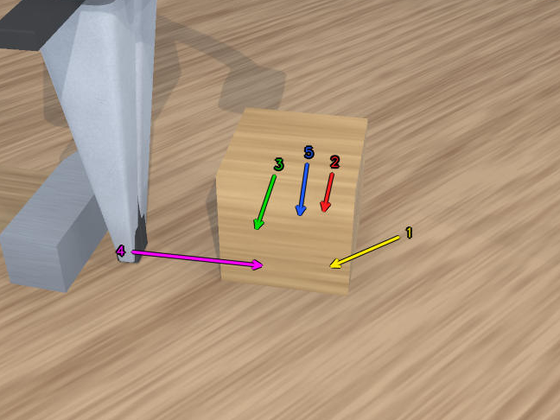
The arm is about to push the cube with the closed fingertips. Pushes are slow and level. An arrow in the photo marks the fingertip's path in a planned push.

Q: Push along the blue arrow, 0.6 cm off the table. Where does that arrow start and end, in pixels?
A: From (307, 164) to (299, 214)

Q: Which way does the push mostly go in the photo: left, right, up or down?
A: down

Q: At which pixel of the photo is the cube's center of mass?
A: (295, 198)

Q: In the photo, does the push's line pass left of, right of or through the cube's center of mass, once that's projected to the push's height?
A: Through it

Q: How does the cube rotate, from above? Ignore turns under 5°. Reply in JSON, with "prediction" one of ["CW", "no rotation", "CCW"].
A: {"prediction": "no rotation"}
